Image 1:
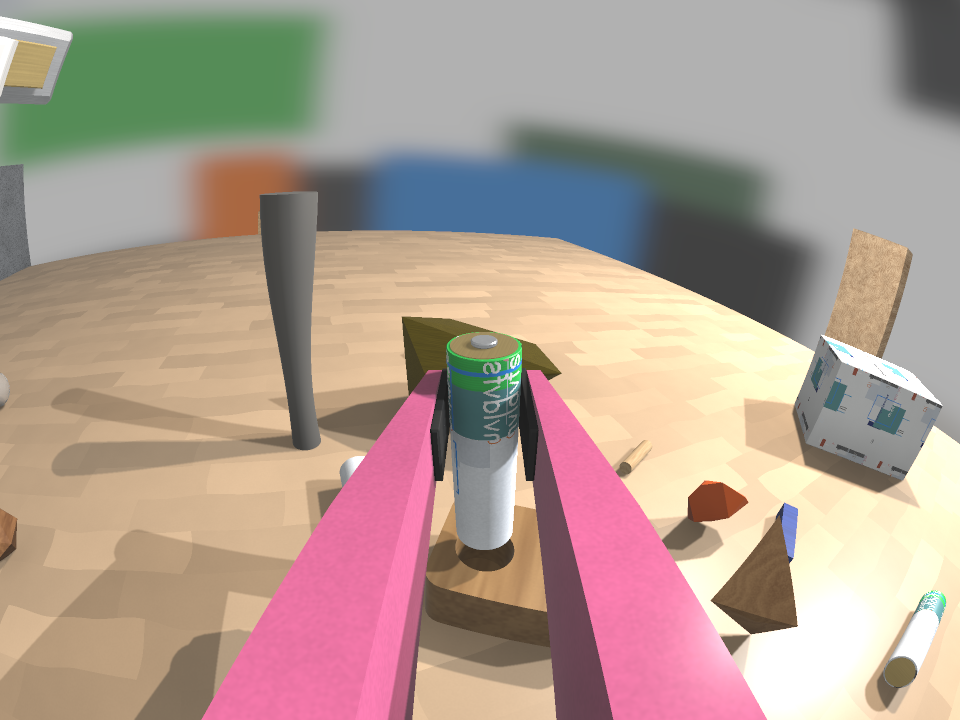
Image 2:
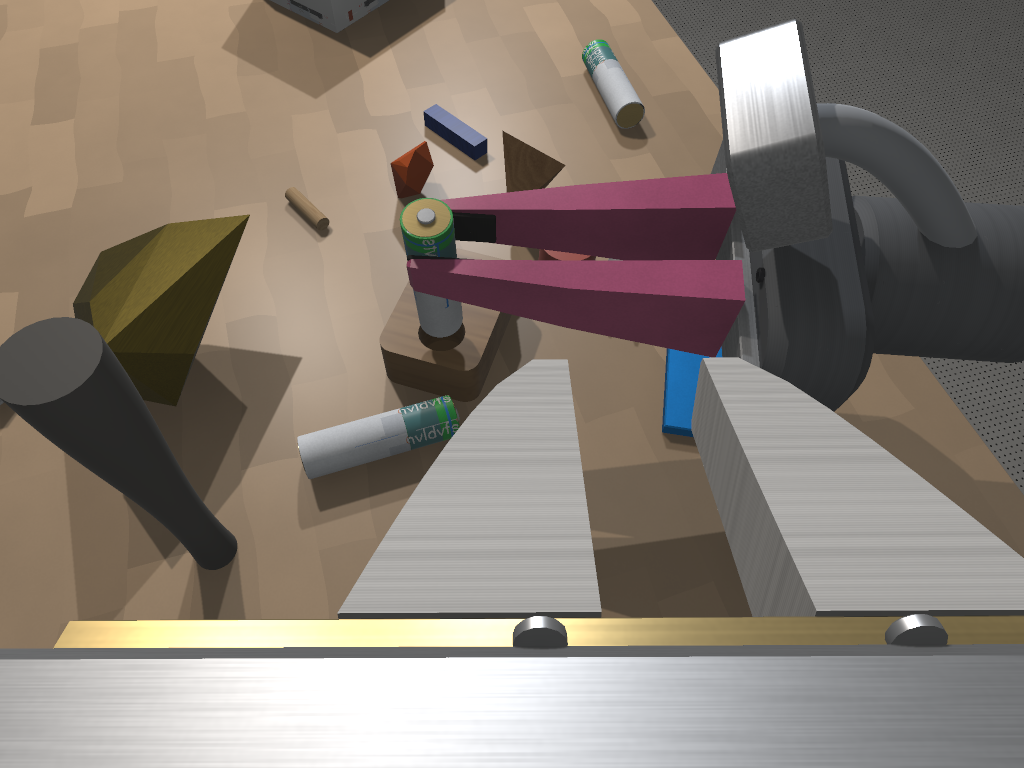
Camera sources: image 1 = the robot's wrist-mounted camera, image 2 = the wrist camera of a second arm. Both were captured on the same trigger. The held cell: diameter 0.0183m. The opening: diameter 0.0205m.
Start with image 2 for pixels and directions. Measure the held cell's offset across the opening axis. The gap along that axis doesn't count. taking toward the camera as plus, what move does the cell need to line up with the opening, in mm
-1 mm

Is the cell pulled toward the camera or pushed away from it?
pulled

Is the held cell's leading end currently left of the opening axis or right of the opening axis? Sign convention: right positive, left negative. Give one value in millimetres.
0

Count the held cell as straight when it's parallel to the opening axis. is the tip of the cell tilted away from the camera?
yes

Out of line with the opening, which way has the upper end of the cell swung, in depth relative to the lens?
Toward the lens
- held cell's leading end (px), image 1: x=484, y=529
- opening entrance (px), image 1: x=485, y=548
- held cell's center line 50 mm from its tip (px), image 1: x=484, y=398
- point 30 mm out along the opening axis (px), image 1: x=495, y=486
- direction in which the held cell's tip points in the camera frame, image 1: [0.01, 0.91, 0.42]
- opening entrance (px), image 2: x=441, y=332
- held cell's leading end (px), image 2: x=441, y=319
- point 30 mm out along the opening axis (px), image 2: x=437, y=286
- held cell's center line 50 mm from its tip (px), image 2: x=430, y=245
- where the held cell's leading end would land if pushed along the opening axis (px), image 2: x=442, y=334
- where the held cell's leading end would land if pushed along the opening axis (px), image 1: x=481, y=549
